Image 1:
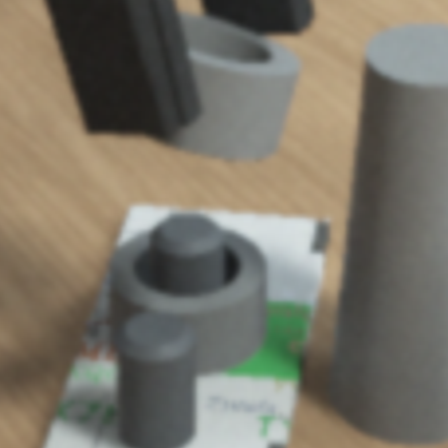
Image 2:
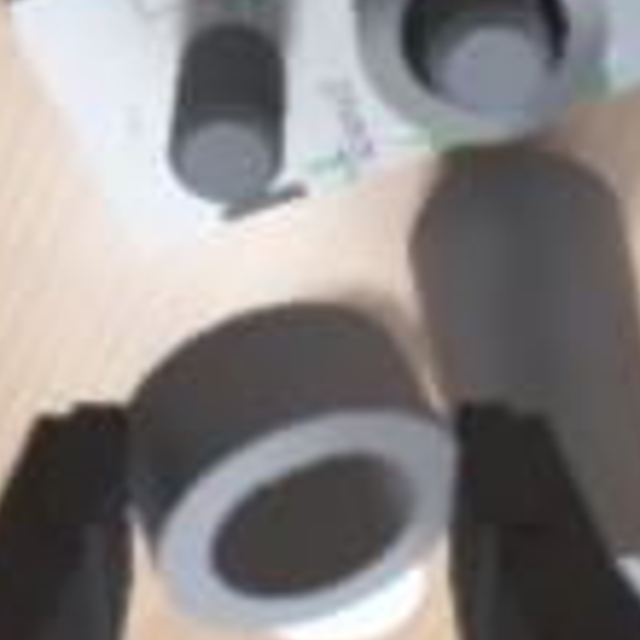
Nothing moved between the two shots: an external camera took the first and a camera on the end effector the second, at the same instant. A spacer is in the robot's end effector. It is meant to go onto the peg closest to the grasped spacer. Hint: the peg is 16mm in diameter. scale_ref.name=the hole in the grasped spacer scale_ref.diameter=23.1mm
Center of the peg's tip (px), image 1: [155, 328]
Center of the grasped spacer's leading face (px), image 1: [190, 125]
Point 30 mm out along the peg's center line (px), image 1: [152, 198]
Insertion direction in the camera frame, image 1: [-0.04, 0.87, 0.49]
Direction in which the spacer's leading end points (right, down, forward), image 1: [-0.29, 0.93, 0.24]
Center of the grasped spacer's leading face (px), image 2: [263, 415]
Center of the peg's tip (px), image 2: [225, 162]
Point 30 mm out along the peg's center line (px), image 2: [216, 298]
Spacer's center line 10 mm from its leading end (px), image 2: [292, 481]
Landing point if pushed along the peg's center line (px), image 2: [267, 195]
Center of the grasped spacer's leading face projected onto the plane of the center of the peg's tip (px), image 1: [192, 321]
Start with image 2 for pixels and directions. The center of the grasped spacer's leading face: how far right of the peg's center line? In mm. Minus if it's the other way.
6
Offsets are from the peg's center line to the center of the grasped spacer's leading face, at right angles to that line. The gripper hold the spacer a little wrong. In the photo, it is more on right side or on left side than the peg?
Right side
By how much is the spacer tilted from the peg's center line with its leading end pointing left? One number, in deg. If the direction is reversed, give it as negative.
19
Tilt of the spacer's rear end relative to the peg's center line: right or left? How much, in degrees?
19 deg right
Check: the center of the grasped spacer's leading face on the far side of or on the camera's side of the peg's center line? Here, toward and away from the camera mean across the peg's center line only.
Far side
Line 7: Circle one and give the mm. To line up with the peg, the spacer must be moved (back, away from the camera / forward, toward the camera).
Forward, toward the camera, 5 mm
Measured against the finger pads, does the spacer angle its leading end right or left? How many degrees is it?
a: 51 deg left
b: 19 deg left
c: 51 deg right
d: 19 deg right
b
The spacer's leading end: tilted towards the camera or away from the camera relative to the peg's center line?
Towards
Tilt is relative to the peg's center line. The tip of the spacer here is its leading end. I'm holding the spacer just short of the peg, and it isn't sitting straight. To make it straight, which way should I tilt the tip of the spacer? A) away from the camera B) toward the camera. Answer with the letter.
A
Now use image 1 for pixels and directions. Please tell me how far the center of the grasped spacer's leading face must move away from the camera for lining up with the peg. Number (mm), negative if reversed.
-2
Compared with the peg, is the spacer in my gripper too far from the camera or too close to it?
It's too far from the camera.
